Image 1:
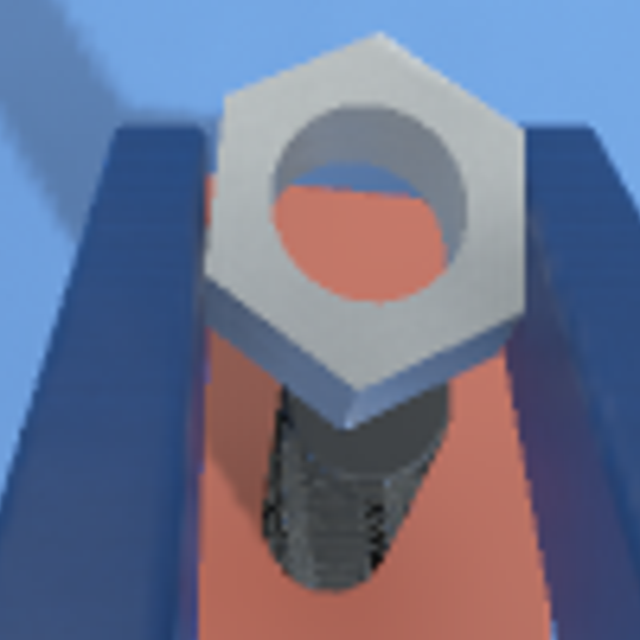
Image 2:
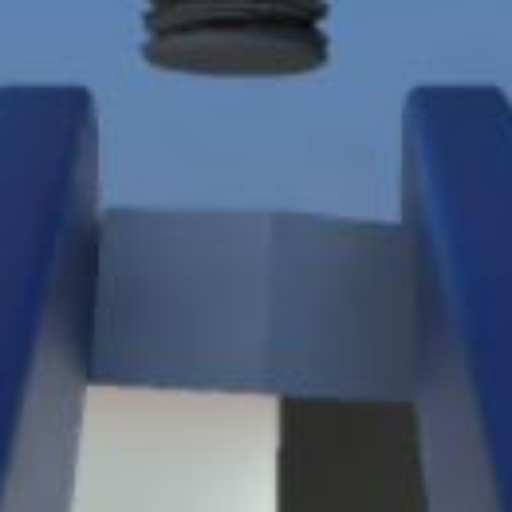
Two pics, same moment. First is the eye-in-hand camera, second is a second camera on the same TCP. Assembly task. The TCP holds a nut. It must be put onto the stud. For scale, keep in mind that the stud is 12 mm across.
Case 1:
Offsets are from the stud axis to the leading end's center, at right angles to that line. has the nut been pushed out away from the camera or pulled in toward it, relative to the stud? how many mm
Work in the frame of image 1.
pushed out away from the camera, 5.6 mm
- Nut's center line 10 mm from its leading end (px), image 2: [244, 389]
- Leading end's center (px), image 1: [353, 252]
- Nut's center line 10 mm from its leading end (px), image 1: [369, 200]
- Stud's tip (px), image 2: [234, 62]
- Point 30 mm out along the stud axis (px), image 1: [409, 248]
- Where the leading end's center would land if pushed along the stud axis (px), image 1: [344, 293]
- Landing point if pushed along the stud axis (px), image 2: [256, 80]
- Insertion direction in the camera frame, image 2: [0.03, -0.95, 0.31]
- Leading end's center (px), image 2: [252, 223]
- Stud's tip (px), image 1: [367, 389]

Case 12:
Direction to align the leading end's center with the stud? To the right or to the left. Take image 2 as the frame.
Left

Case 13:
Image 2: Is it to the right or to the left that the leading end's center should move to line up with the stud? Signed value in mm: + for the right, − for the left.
-1.4
